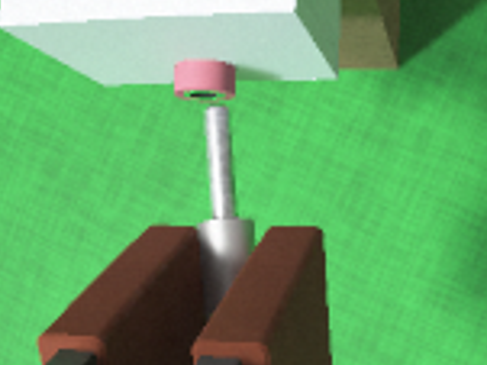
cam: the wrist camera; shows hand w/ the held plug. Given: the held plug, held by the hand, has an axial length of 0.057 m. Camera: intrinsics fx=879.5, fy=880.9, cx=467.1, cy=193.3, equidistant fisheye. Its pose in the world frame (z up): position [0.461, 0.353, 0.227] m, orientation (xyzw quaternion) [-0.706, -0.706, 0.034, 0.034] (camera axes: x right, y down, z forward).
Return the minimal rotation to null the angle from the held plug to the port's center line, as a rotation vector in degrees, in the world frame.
[0, 3, -7]
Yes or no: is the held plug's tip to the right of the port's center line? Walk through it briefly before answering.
Leading end at (216, 107), port at (204, 95)
Gap along the axis ≈ 1.6 mm
Pushed straight in, it lands at (217, 96)
Its miss has a component of 13.0 px to the right
Scale that way ≈ 6.42 px/mm
Offset = 13.0 / 6.42 = 2.0 mm
So: Yes
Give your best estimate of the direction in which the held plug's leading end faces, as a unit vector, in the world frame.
[-0.99, -0.13, -0.06]
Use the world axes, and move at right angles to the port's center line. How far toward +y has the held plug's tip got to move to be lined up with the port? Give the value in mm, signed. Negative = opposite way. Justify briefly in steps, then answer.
Move to the right ≈ -2.0 mm, along [0.00, 0.96, -0.29]
Move away from the viewer ≈ -0.8 mm, along [0.00, -0.29, -0.96]
y: -2.0 × 0.96 + -0.8 × -0.29 = -1.7 mm
So: -1.7
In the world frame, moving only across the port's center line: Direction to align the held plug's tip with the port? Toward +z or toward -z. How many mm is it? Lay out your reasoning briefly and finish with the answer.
Move to the right ≈ -2.0 mm, along [0.00, 0.96, -0.29]
Move away from the viewer ≈ -0.8 mm, along [0.00, -0.29, -0.96]
z: -2.0 × -0.29 + -0.8 × -0.96 = 1.3 mm
So: 1.3 mm +z
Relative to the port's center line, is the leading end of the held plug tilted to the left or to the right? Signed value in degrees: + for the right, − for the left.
-6
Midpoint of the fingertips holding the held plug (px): (239, 300)
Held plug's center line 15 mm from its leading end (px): (223, 203)
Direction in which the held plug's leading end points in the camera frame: [-0.13, -0.98, 0.15]
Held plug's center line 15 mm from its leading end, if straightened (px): (213, 204)
